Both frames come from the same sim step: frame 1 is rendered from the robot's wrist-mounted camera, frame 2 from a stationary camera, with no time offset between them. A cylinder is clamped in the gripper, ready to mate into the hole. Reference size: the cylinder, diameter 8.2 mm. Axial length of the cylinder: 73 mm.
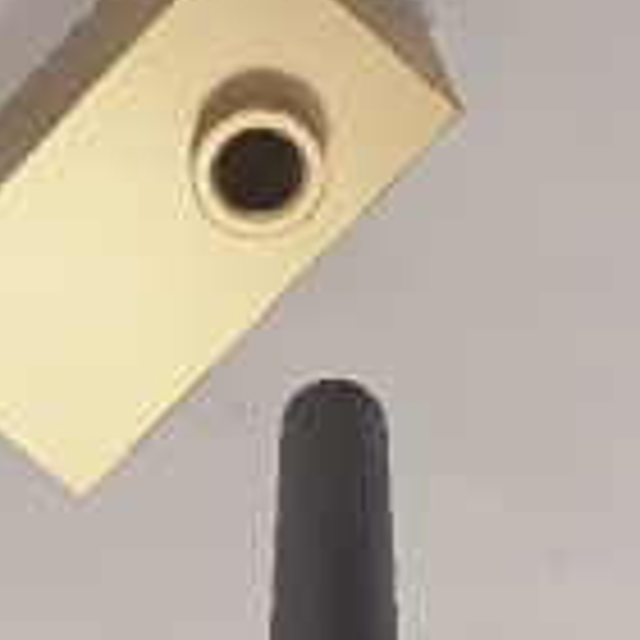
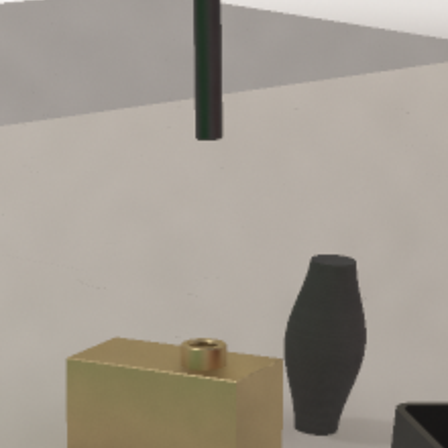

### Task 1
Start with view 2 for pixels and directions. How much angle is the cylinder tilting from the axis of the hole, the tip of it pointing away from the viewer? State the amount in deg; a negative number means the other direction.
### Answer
-3.8

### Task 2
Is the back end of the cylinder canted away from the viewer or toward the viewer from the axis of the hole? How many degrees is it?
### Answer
Away, 3.8°

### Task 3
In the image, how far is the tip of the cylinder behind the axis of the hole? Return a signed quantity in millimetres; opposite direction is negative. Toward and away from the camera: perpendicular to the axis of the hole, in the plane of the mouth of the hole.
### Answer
-2.8

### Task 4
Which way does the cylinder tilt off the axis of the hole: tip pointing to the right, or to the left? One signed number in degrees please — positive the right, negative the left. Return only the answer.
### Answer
1.0

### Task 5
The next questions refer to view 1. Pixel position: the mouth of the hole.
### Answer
(259, 175)

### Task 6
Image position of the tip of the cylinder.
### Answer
(333, 425)

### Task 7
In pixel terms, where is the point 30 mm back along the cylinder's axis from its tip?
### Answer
(334, 611)

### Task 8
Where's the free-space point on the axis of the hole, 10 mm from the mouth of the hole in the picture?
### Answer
(263, 205)

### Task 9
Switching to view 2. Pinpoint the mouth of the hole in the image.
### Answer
(203, 343)

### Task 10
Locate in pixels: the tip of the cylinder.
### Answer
(209, 139)

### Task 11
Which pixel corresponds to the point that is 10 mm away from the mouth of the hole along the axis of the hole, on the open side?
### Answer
(203, 312)

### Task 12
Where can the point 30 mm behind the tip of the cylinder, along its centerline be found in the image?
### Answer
(207, 40)

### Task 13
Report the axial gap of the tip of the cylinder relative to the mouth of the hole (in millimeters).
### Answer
65.4 mm

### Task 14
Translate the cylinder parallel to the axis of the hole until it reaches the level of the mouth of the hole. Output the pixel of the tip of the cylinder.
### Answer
(208, 345)

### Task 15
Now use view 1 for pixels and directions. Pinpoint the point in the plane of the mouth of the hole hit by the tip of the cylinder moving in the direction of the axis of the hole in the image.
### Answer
(289, 168)
